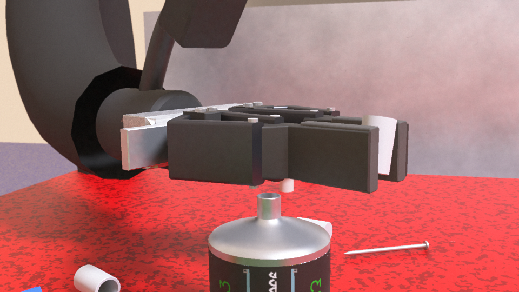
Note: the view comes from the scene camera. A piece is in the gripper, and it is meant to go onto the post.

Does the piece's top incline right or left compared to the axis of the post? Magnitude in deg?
Right, 8°
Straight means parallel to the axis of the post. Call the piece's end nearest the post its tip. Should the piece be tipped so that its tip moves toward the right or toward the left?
Its tip should move toward the right.
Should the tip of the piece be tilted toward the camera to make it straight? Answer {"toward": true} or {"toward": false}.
{"toward": false}
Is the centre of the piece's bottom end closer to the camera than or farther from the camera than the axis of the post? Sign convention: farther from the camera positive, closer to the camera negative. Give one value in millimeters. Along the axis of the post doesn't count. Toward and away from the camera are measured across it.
7
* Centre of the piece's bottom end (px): (371, 172)
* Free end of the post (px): (268, 195)
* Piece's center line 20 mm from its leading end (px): (378, 126)
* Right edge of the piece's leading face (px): (388, 175)
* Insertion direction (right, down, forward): [0.01, 0.99, 0.16]
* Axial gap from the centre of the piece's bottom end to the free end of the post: 9 mm
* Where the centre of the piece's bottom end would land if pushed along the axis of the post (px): (371, 193)
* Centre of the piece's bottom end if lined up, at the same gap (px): (268, 175)
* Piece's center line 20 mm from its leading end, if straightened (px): (372, 126)
